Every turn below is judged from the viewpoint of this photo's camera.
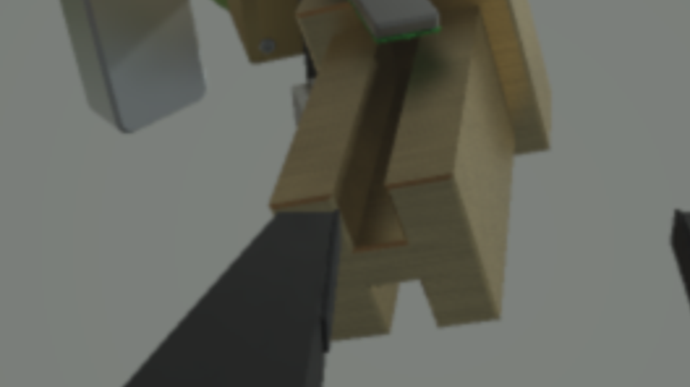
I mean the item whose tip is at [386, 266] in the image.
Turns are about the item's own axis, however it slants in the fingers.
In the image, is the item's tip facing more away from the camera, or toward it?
toward

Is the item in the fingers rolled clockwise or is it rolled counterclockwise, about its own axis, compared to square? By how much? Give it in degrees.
15° counterclockwise

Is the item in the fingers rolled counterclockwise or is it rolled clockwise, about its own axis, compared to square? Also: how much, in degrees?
15° counterclockwise
